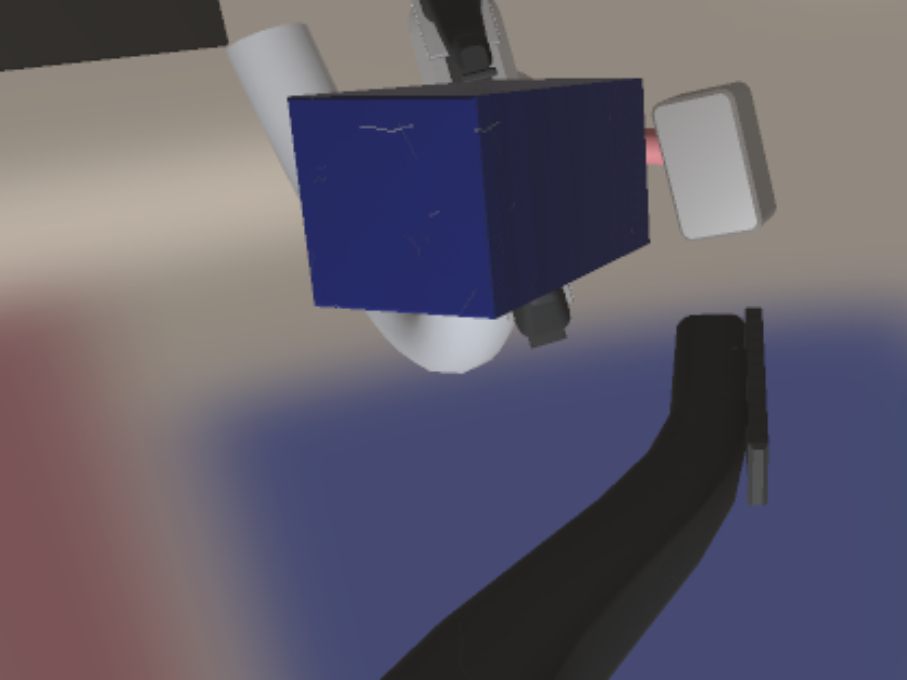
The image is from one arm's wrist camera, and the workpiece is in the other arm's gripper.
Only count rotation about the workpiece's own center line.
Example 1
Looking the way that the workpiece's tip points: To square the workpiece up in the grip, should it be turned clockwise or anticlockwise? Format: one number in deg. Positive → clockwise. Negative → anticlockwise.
10.9
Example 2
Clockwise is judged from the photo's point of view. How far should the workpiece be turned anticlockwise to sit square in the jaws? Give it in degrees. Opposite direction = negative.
10.9
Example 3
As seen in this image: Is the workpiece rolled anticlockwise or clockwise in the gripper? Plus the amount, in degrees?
clockwise, 10.9°
